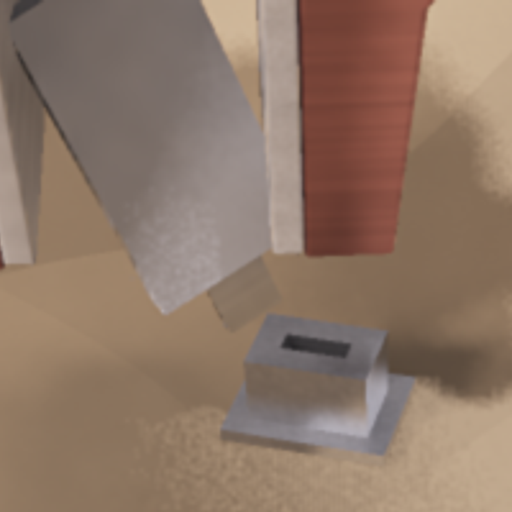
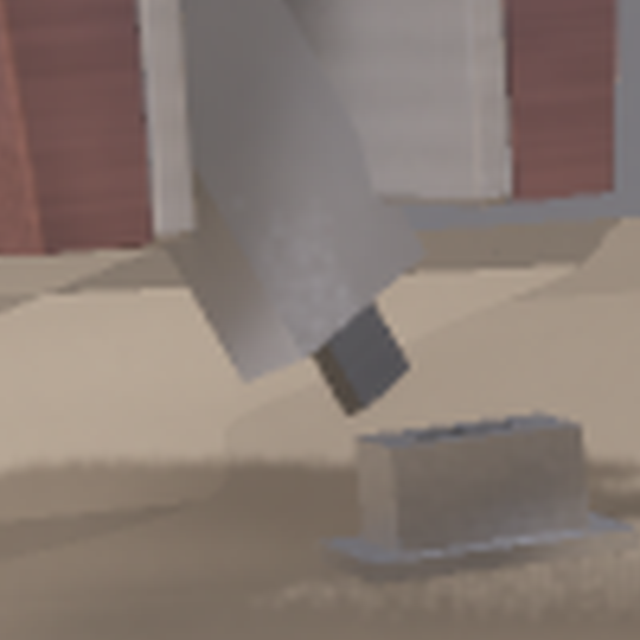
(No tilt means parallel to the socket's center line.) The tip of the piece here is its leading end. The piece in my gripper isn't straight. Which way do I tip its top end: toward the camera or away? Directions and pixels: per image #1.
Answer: Toward the camera.
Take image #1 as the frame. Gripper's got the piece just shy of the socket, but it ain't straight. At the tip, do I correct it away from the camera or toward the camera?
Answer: Away
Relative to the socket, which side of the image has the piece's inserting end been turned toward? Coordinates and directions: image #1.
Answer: Right
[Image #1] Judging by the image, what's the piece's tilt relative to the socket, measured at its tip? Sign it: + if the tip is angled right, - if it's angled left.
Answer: 22.2°
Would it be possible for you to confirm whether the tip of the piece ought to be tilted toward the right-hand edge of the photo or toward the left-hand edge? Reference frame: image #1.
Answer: It ought to be tilted toward the left-hand edge.
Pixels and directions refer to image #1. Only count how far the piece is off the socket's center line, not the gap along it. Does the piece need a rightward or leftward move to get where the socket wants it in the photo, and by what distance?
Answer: Rightward, 5 mm
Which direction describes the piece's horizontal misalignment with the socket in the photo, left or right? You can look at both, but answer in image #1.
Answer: Left
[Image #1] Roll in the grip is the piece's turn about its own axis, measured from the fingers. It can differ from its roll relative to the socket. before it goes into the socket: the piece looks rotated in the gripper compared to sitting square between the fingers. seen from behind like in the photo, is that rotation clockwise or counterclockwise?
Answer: counterclockwise
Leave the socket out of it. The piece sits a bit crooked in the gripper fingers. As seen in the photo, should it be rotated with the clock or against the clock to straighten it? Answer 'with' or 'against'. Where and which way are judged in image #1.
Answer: with
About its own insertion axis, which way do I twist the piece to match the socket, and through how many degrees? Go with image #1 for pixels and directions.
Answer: Clockwise, through 39.2 degrees.
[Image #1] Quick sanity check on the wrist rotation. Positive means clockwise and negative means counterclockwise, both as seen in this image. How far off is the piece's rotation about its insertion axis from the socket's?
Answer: -39.2°
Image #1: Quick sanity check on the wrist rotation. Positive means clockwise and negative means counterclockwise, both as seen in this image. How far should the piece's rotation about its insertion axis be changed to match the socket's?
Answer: 39.2°
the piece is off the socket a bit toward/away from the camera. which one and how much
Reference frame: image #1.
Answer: away, 1 mm
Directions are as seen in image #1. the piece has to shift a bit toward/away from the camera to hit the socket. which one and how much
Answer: toward, 1 mm
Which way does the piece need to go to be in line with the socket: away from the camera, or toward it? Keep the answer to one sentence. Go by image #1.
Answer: It needs to go toward the camera.
